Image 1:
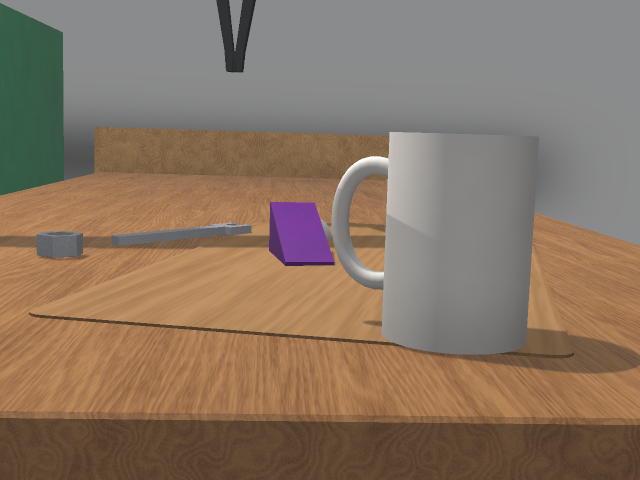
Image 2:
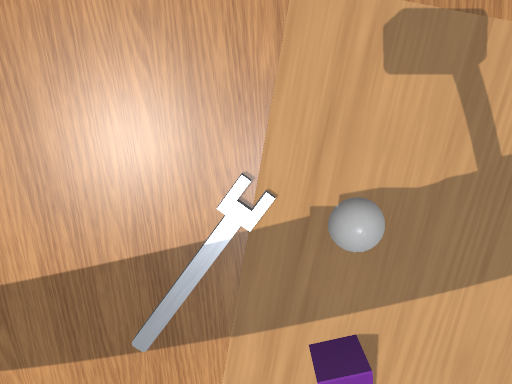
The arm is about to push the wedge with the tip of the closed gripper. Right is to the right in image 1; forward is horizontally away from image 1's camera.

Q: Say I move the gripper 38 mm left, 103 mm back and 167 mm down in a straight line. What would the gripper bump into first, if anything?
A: The table
